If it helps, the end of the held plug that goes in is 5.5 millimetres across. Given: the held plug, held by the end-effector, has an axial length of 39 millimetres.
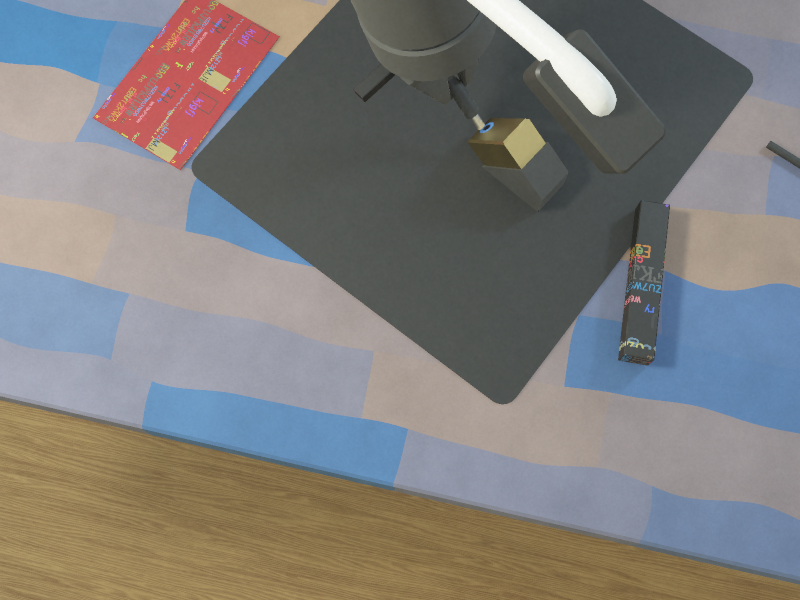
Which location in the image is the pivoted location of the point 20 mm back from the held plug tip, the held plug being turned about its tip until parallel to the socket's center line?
(464, 103)
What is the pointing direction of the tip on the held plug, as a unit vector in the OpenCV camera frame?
[0.54, 0.70, 0.47]
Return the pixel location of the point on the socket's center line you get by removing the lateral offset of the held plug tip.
(485, 125)
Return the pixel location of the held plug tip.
(481, 127)
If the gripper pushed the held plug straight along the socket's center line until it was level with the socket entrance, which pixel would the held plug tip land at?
(483, 130)
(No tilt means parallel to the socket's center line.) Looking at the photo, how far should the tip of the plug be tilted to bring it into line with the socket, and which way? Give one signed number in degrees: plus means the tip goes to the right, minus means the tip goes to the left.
2.3°
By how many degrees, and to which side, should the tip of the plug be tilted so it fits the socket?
2.3° to the right
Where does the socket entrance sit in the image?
(486, 127)
